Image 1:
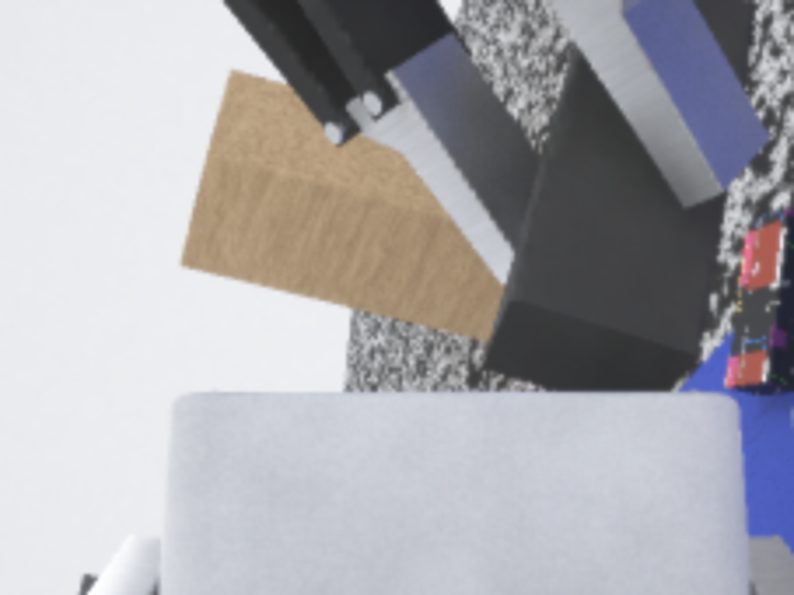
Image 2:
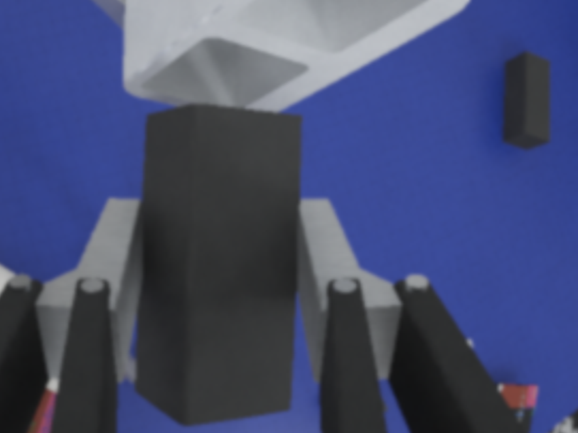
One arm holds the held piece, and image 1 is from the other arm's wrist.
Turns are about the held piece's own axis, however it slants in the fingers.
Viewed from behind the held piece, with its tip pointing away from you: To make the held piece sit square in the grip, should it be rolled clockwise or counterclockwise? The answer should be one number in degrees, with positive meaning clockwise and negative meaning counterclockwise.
-29
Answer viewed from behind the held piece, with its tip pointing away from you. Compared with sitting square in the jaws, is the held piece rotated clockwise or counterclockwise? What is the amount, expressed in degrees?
Clockwise, 29°
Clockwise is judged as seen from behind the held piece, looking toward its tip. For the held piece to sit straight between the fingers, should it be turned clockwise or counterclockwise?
Counterclockwise
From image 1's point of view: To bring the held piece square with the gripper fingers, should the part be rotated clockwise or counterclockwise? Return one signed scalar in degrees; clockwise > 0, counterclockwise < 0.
29
